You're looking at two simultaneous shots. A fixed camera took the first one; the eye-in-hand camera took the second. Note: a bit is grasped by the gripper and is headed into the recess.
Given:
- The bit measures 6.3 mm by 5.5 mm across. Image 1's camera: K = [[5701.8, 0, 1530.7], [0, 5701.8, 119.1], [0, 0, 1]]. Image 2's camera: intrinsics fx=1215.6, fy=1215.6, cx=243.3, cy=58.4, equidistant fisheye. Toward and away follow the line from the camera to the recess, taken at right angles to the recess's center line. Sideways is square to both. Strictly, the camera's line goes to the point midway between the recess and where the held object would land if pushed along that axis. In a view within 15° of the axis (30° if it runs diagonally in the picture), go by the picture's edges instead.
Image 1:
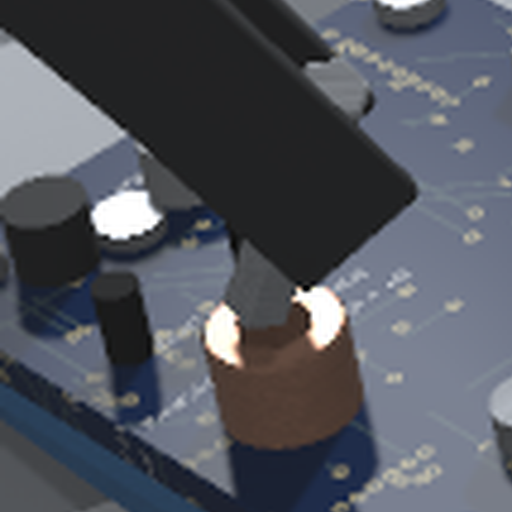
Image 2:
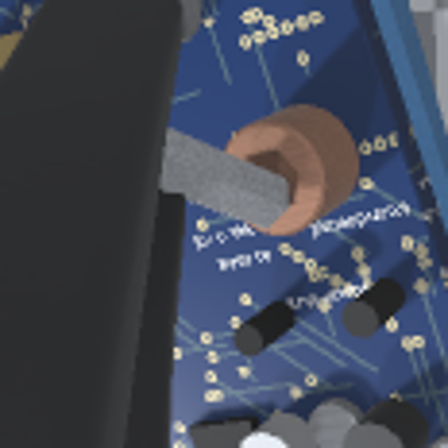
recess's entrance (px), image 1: (274, 324)
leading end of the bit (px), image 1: (258, 301)
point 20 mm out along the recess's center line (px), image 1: (231, 135)
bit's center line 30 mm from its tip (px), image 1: (323, 117)
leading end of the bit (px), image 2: (267, 201)
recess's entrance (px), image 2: (270, 180)
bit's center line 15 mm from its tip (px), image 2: (173, 163)
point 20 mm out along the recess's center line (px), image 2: (164, 236)
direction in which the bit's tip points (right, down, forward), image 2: [0.60, 0.32, 0.73]
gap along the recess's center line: 0.15 cm
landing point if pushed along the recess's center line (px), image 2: (274, 197)
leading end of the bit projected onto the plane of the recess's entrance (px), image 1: (261, 315)

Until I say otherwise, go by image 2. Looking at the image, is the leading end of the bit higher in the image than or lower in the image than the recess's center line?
lower

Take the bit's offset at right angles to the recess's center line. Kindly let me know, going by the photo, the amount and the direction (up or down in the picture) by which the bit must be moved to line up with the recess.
Up, 1.8 mm

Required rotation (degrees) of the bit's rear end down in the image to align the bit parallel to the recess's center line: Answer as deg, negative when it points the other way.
30

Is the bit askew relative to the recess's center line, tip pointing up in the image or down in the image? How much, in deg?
down, 30°
